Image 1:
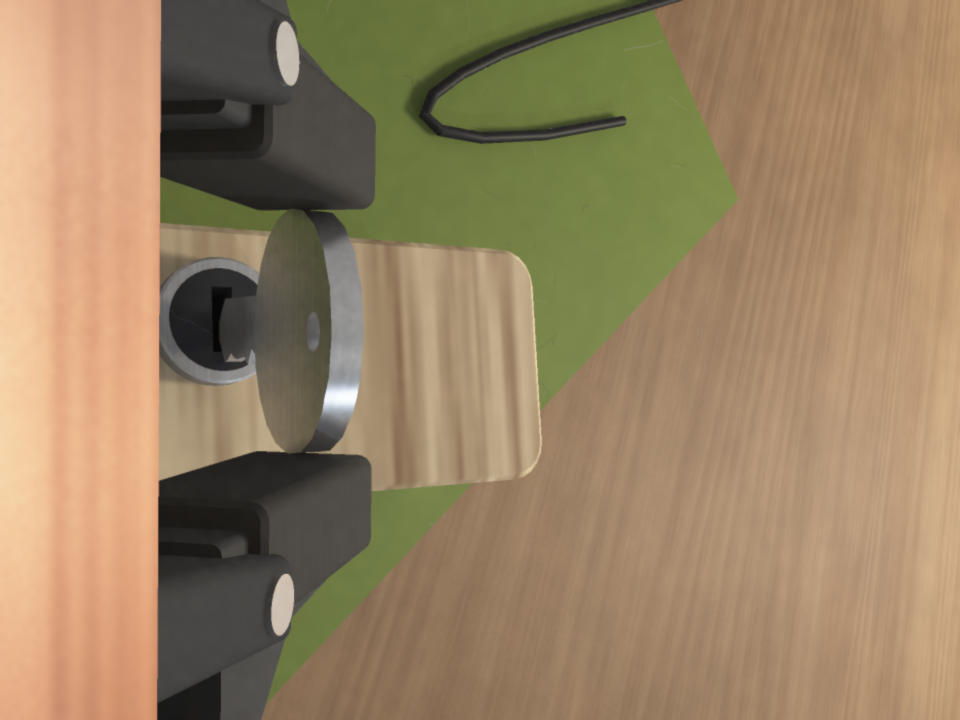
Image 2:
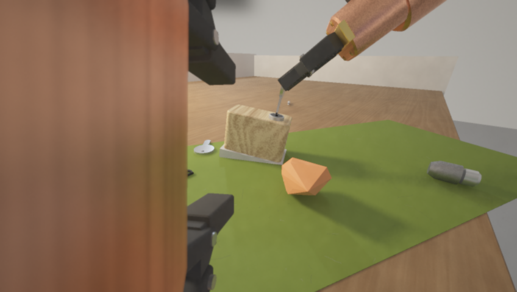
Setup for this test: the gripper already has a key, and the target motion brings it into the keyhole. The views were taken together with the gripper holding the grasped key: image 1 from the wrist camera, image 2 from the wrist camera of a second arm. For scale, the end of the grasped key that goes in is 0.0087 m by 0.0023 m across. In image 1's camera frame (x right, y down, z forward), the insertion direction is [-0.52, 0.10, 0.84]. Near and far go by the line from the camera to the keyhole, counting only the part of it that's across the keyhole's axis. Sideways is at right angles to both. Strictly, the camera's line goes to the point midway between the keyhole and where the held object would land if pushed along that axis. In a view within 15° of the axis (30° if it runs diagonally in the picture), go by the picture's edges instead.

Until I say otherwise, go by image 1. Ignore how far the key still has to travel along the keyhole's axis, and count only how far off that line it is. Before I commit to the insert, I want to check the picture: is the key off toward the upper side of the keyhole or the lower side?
It's off toward the lower side in the picture.
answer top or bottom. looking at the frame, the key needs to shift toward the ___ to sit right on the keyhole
top
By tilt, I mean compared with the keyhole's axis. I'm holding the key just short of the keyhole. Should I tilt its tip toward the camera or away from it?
Toward the camera.
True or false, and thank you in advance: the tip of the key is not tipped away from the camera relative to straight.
False
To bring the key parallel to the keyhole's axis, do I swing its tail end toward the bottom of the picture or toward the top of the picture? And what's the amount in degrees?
up, 6°
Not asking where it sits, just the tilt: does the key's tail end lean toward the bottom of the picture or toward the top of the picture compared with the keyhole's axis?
down
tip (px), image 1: (227, 330)
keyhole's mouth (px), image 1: (222, 319)
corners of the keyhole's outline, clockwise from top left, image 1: (211, 286), (231, 287), (233, 352), (213, 352)
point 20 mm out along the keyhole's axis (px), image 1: (268, 296)
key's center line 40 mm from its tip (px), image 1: (326, 332)
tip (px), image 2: (276, 114)
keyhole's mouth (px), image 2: (276, 115)
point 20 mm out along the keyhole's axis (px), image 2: (280, 98)
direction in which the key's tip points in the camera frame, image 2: [-0.22, 0.92, 0.31]
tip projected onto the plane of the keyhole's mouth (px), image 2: (276, 114)
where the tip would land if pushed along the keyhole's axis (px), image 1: (227, 330)
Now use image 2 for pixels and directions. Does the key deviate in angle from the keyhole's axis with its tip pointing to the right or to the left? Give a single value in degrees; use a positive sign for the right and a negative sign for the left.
-3
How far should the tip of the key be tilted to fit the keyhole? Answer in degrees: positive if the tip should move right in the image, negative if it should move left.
+3°
